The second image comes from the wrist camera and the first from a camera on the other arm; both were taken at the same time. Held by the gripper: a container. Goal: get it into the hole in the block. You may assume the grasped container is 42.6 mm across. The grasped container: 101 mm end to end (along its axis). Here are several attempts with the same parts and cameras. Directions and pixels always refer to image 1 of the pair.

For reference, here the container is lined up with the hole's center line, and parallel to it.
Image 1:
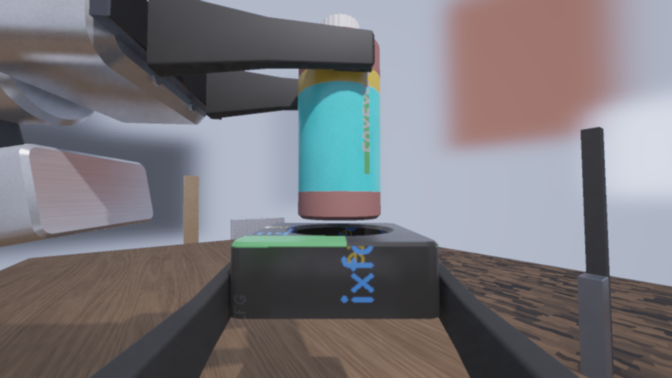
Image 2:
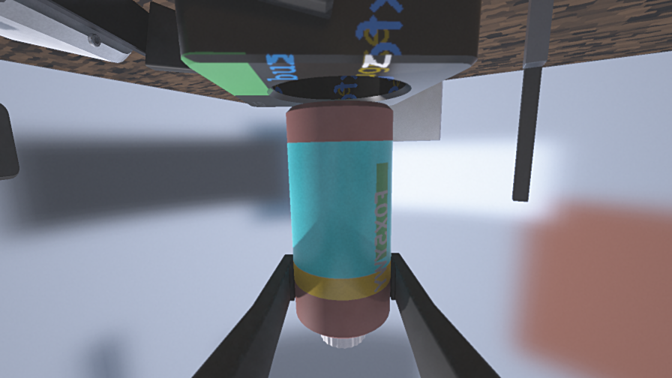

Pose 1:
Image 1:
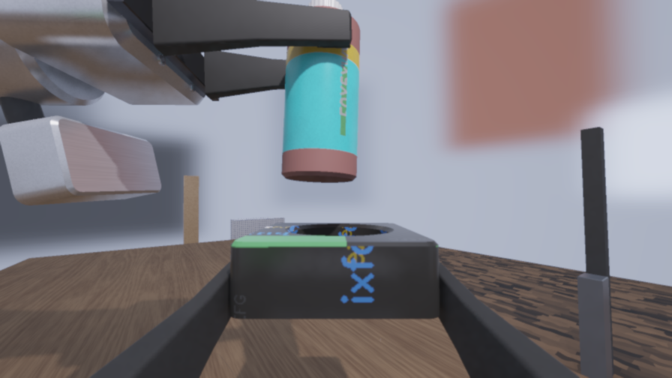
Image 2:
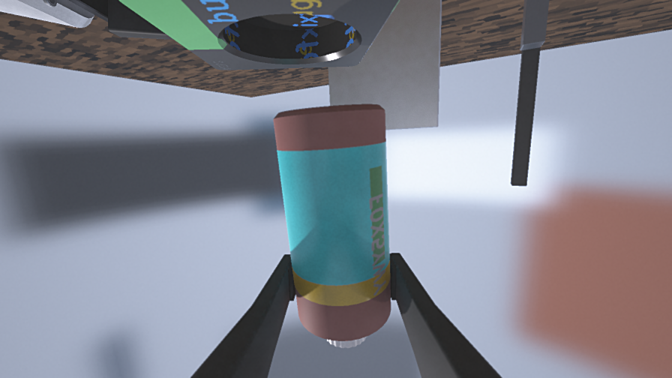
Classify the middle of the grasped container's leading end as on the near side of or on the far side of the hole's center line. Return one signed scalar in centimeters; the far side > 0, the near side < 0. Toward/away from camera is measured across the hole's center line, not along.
1.28
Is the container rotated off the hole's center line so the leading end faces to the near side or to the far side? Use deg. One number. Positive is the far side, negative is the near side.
-1.8

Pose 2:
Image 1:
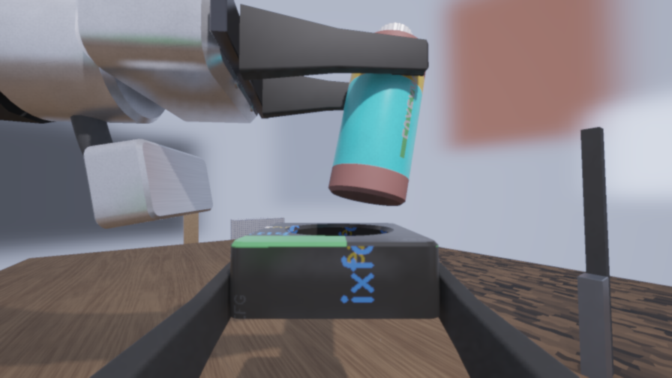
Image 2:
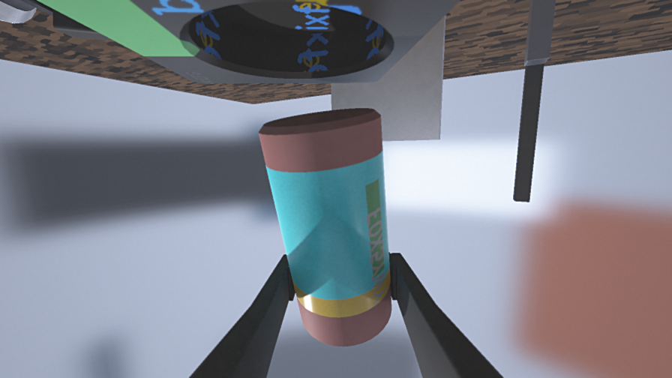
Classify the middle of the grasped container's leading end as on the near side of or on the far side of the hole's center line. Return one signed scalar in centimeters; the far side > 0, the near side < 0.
0.80
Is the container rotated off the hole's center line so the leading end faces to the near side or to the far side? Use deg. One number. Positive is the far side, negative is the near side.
-7.8

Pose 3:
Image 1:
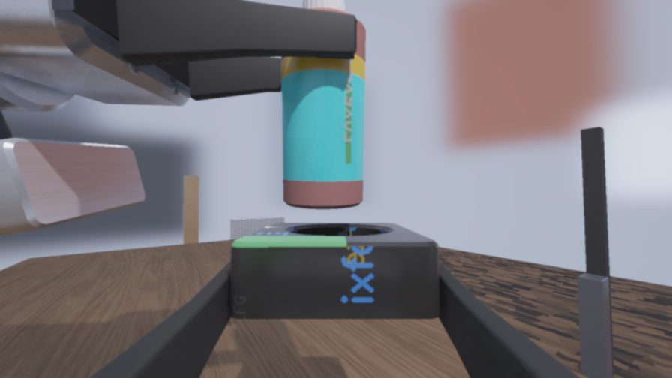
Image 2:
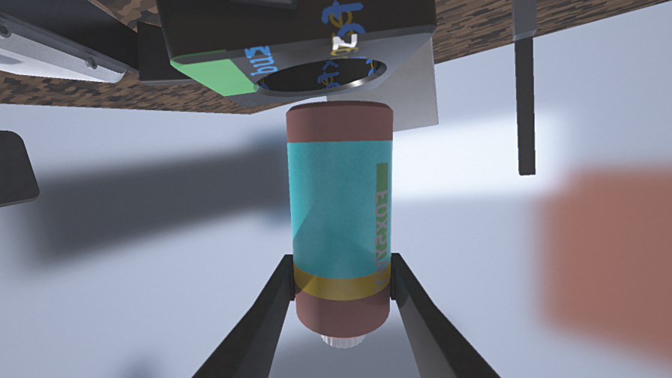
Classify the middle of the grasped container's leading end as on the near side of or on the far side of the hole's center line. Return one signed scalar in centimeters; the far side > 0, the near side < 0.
0.53
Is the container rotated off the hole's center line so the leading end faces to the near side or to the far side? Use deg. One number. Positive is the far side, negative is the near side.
7.4
